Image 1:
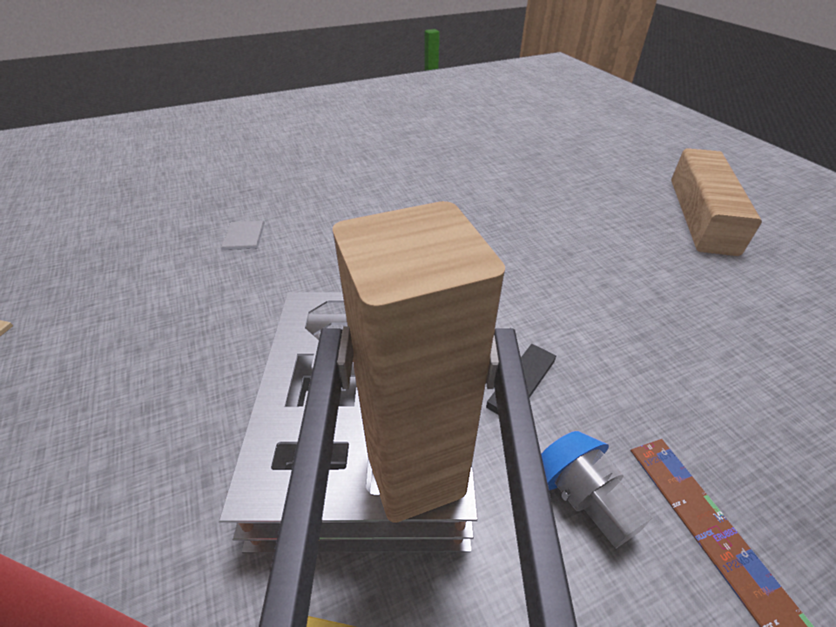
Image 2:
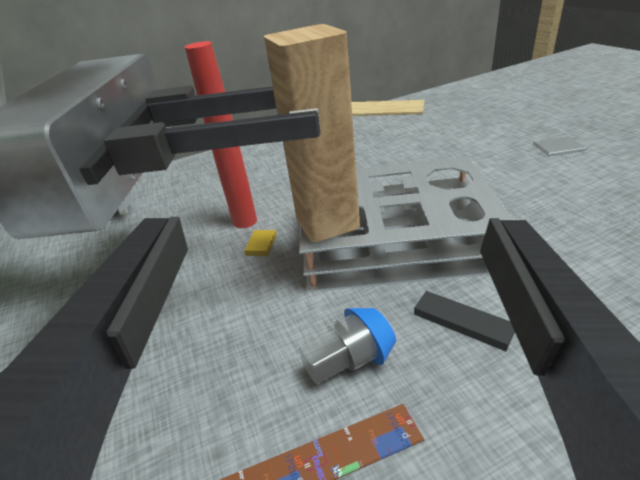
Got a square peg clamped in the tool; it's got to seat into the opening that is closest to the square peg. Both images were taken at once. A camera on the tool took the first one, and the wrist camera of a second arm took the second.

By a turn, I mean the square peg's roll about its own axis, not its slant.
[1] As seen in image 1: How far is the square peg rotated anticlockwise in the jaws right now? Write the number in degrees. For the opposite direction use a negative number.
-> 20
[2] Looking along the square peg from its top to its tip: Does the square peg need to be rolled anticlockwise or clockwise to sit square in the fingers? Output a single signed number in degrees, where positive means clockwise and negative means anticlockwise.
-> 20
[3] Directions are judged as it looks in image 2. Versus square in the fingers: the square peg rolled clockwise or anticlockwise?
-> Anticlockwise
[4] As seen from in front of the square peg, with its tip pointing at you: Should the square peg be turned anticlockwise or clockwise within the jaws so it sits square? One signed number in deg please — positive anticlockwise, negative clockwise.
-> 20
